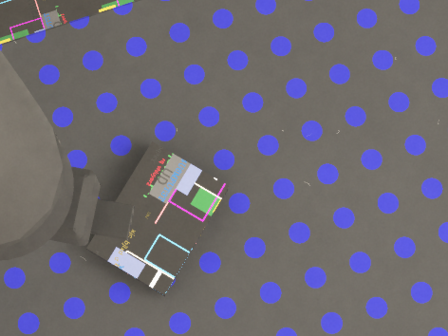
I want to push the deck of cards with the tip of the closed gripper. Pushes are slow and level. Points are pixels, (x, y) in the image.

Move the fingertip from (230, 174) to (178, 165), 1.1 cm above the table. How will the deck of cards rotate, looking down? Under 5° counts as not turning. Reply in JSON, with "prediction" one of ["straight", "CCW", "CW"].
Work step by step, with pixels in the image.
In the image, it goes mostly left.
The center of mass is at (158, 218).
The push's line passes above the center of mass.
Pushing left, above the center of mass, turns it counterclockwise.
Answer: {"prediction": "CCW"}
